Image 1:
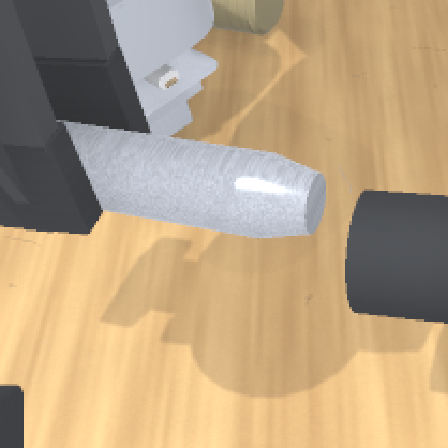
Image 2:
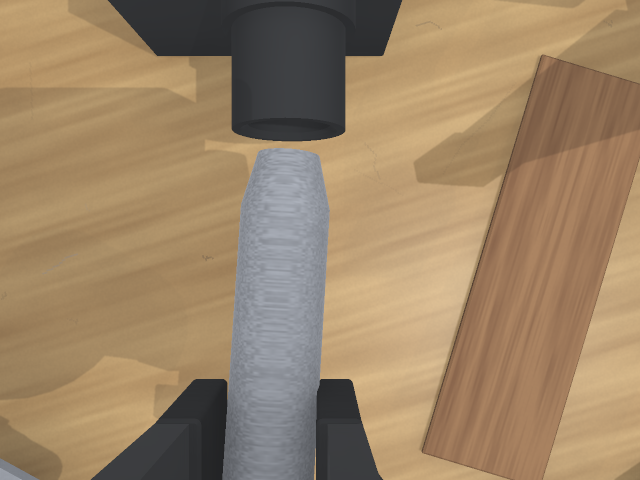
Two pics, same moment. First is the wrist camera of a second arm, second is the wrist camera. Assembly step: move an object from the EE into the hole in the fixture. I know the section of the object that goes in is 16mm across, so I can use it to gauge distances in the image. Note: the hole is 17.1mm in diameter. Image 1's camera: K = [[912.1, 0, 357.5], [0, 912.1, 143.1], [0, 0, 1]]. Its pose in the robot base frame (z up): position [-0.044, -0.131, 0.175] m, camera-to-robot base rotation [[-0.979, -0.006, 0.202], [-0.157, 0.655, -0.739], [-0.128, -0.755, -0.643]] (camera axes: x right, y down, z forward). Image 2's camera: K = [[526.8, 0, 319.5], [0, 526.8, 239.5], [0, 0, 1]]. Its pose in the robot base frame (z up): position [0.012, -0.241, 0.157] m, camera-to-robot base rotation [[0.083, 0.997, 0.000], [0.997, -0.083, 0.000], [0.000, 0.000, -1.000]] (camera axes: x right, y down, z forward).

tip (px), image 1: (315, 203)
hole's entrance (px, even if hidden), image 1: (362, 251)
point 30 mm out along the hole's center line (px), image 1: (216, 237)
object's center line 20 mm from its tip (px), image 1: (215, 187)
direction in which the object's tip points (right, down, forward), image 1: [0.95, 0.14, -0.27]
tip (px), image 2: (288, 155)
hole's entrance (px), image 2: (288, 130)
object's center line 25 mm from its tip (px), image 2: (280, 293)
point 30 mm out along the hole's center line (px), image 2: (288, 277)
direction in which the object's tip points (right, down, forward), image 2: [0.06, -1.00, 0.05]
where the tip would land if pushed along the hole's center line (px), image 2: (288, 116)
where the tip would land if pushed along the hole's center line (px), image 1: (353, 206)

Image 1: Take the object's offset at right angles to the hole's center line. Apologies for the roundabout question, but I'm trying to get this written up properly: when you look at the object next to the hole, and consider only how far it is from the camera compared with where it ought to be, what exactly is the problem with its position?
It's too close to the camera

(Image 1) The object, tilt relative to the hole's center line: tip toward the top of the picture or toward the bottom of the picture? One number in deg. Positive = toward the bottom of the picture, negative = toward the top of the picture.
4

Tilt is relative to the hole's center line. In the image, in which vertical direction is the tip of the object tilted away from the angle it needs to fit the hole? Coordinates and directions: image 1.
Down

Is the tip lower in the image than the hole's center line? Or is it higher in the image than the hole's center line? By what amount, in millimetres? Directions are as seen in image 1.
8 mm higher

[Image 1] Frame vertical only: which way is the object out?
Toward the top
